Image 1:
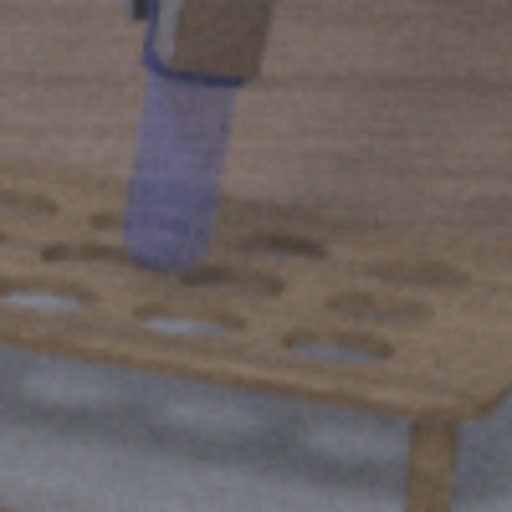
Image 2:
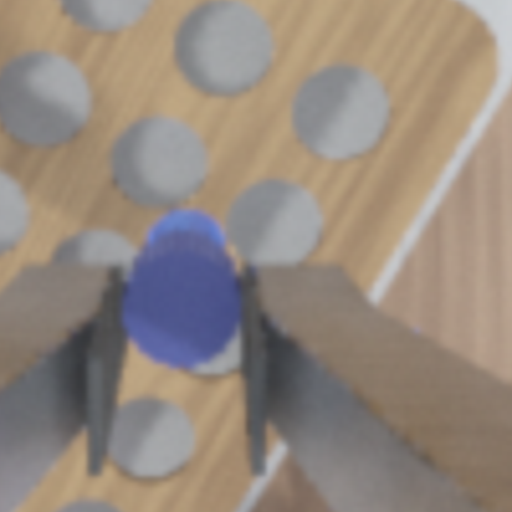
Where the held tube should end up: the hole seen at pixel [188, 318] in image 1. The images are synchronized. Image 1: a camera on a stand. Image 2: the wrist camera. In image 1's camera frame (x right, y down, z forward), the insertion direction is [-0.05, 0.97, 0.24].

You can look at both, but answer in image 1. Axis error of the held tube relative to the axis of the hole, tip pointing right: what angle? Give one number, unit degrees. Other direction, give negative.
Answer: -5

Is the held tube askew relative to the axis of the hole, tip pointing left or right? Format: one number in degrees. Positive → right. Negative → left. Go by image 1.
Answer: -5

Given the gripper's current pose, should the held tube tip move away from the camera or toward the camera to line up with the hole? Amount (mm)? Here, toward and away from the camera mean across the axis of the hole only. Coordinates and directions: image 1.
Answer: toward, 11.0 mm

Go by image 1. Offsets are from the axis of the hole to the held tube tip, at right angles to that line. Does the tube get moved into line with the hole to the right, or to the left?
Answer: right
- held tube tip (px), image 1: [159, 272]
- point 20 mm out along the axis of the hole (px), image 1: [203, 149]
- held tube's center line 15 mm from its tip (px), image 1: [181, 149]
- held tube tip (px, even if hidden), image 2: [186, 241]
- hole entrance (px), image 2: [274, 226]
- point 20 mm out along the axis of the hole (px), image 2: [282, 273]
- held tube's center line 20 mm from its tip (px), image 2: [184, 275]
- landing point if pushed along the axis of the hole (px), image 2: [186, 236]
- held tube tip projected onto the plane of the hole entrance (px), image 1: [157, 288]

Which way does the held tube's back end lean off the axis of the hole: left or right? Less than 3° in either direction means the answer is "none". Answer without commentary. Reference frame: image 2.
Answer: none

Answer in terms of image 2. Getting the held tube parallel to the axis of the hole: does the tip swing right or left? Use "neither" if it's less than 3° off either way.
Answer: neither

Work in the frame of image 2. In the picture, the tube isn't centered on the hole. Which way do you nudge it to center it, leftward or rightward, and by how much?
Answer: Rightward, 11.6 mm

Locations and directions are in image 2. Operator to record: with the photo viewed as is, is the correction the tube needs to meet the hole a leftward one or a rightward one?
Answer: Rightward
